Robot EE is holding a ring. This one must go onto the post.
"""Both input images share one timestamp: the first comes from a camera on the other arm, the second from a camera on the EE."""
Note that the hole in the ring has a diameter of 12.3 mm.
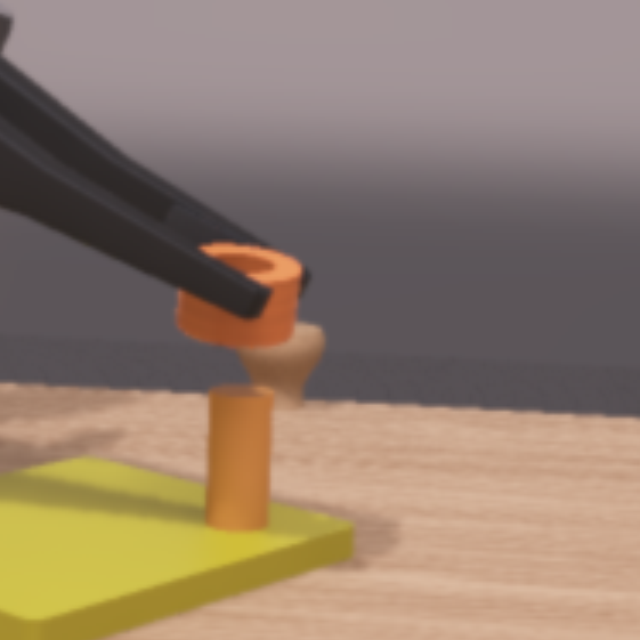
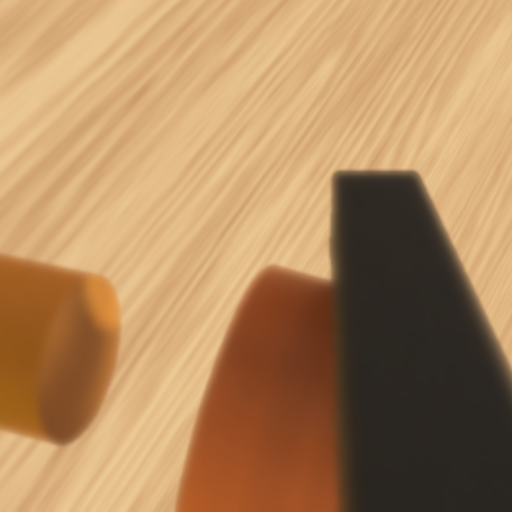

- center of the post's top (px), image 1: (241, 390)
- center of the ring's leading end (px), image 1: (234, 327)
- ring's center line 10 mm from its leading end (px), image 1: (240, 276)
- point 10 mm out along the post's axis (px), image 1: (243, 337)
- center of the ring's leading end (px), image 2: (226, 423)
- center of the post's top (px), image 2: (80, 359)
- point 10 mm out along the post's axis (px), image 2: (210, 390)
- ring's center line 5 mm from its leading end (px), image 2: (298, 445)
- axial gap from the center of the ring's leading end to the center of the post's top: 11.8 mm
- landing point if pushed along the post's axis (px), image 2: (71, 384)
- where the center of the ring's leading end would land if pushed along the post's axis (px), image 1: (232, 391)
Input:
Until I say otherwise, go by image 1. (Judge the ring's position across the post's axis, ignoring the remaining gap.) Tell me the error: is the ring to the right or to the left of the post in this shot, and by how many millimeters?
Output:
To the left, 1.7 millimeters
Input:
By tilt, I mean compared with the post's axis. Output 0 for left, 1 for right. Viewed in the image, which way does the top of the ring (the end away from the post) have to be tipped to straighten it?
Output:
0
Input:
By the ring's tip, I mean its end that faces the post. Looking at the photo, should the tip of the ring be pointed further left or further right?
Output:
It should be pointed further right.
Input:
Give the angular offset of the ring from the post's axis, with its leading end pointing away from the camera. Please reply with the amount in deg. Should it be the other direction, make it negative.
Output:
10
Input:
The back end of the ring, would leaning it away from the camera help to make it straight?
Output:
Yes
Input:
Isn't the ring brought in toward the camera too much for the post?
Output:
Yes
